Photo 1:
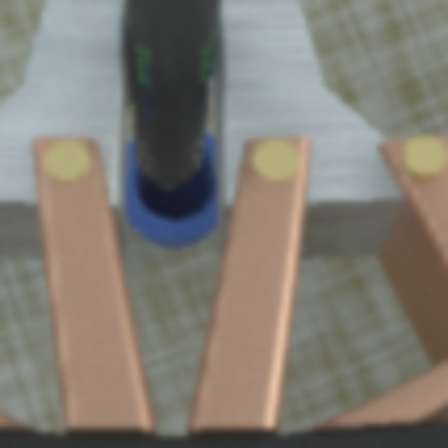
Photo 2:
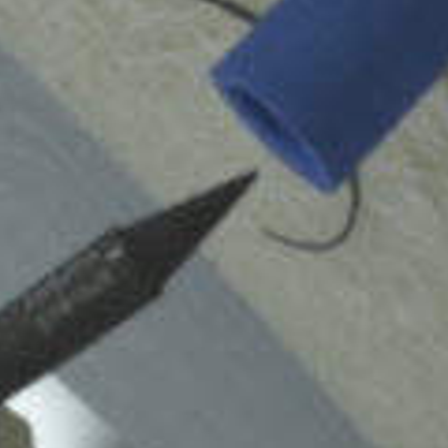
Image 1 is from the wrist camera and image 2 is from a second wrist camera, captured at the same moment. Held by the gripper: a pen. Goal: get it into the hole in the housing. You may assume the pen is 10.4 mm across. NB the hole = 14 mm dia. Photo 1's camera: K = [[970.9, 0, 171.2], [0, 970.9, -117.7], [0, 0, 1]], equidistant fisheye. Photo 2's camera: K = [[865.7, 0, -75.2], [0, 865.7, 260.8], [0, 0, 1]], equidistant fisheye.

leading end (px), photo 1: (167, 188)
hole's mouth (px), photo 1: (174, 180)
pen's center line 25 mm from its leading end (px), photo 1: (168, 134)
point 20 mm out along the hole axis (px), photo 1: (175, 165)
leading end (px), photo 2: (257, 172)
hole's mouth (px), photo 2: (271, 131)
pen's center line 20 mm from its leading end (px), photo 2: (124, 270)
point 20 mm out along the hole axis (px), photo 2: (154, 249)
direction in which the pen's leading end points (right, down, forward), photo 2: [0.74, -0.58, -0.35]
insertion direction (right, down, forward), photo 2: [0.69, -0.70, -0.19]
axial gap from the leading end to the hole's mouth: 4.8 mm
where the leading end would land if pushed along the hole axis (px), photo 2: (285, 143)
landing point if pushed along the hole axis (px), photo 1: (167, 191)
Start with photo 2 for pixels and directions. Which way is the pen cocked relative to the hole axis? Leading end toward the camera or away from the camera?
toward
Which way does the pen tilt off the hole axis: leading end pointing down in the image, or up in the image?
down
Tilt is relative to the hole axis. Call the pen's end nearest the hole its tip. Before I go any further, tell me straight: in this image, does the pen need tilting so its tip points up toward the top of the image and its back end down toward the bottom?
Yes
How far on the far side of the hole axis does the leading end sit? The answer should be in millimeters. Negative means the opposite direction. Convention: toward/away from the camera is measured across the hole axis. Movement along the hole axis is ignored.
-0.5
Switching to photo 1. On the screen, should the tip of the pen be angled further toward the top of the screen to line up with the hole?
Yes
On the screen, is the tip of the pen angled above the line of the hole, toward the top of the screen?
No
